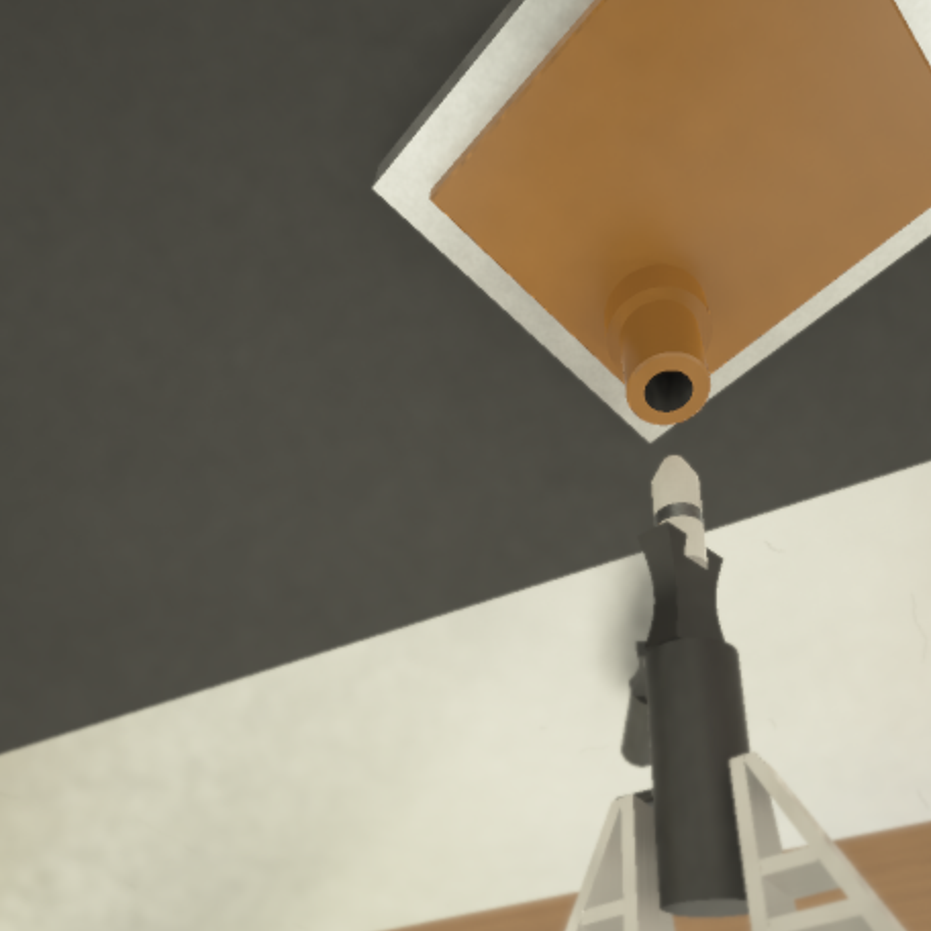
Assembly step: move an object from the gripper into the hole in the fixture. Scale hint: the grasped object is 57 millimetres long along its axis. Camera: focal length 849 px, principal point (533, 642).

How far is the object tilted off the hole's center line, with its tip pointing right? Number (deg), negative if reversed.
3
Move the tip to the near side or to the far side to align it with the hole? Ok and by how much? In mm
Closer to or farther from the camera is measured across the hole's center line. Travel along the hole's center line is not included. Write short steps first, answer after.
Tip at (673, 462), hole at (668, 391)
Gap along the axis ≈ 14.2 mm
Pushed straight in, it lands at (662, 399)
Its miss has a component of 6.1 px to the far side
Scale that way ≈ 5.99 px/mm
Offset = 6.1 / 5.99 = 1.0 mm
So: 1.0 mm to the near side
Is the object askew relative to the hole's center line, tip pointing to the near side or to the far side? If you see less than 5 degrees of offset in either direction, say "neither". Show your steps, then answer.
Tip at (673, 462)
50 mm back along its center line: (707, 842)
If it were straight, that would be at (729, 799)
The difference has a component of 52.3 px to the far side
At about 4.77 px/mm, that's 52.3 / 4.77 = 11.0 mm
Its back end leans asin(11.0 / 50) = 13° that way, so its tip points to the near side
So: Near side
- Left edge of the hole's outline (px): (644, 396)
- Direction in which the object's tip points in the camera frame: [0.00, -0.89, 0.45]
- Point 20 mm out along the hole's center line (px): (684, 483)
